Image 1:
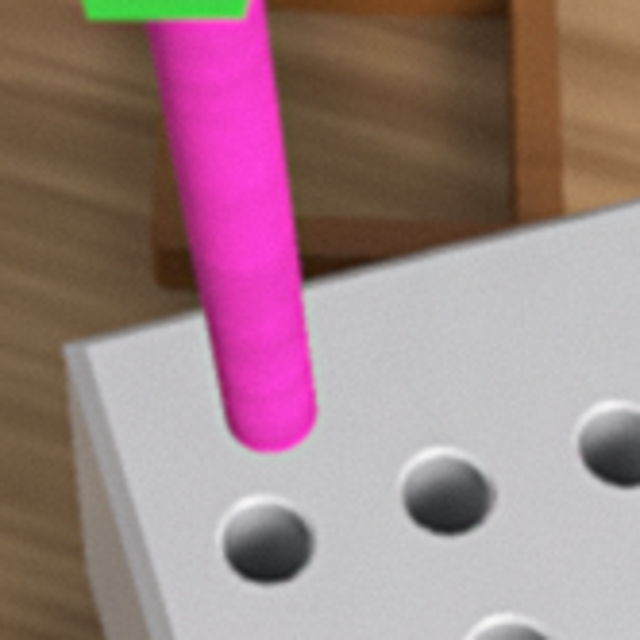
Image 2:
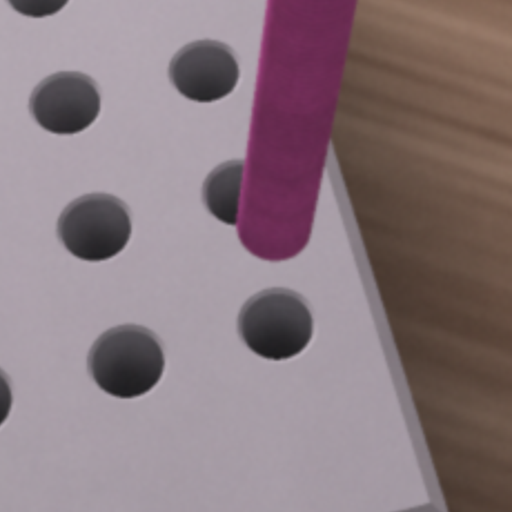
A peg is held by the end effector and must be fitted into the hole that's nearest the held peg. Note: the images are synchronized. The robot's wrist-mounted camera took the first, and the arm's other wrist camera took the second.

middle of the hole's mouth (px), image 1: (266, 540)
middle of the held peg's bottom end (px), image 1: (270, 411)
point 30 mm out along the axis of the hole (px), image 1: (272, 309)
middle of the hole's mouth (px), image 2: (277, 324)
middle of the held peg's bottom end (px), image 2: (273, 227)
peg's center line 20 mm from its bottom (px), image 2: (296, 90)
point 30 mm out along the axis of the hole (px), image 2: (272, 147)
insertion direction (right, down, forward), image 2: [-0.01, 0.57, 0.82]
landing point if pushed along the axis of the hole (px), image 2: (276, 325)
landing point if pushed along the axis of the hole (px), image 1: (267, 539)

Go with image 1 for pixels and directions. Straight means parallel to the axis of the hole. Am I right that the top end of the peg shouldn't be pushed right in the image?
No

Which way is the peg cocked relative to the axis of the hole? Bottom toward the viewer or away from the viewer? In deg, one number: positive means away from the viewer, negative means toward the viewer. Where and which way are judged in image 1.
1
